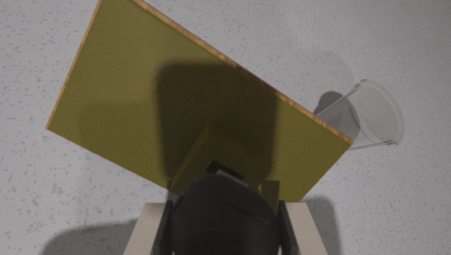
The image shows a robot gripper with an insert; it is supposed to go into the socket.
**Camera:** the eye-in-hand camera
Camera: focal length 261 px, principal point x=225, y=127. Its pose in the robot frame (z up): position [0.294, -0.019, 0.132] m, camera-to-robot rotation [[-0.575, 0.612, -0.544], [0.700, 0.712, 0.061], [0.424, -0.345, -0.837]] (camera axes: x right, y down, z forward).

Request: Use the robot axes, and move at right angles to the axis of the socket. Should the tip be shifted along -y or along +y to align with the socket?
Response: -y
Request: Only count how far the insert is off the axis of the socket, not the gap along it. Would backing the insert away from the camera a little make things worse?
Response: Yes
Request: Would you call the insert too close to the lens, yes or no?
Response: No
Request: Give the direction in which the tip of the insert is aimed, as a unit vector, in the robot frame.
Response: [-0.73, -0.22, -0.64]
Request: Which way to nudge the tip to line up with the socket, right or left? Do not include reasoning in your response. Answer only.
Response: left
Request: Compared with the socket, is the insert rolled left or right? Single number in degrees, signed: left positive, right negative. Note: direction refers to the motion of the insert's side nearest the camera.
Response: 1.1
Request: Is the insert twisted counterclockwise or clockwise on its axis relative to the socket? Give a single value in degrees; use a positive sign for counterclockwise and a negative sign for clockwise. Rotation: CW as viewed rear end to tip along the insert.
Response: 1.1
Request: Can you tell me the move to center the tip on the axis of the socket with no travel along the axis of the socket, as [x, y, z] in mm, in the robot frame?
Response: [0.8, -2.0, -0.2]
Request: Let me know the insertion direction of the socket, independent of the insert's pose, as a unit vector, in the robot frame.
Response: [-0.73, -0.23, -0.64]
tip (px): x=224, y=187
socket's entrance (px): x=219, y=181
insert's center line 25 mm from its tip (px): x=225, y=244
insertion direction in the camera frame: [-0.01, -0.39, 0.92]
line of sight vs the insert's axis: 35.7°
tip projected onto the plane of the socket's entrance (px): x=224, y=183
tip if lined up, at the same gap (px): x=219, y=185
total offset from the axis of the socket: 2 mm
